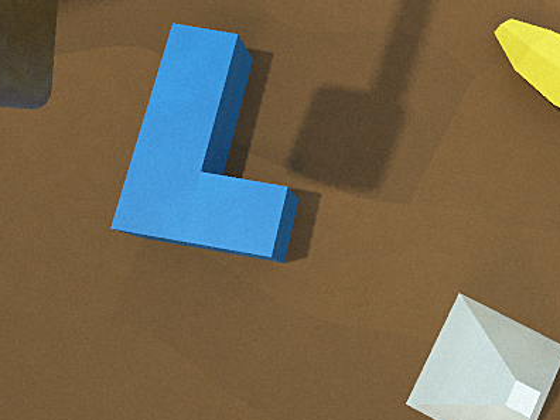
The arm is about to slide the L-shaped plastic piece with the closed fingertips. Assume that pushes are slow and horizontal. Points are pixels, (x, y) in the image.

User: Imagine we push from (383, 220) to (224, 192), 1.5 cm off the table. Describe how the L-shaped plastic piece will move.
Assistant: It slides, and turns clockwise by about 10° (seen from above).

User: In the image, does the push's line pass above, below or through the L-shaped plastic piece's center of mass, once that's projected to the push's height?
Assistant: Below it

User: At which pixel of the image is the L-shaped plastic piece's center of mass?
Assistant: (203, 159)

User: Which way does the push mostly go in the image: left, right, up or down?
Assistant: left
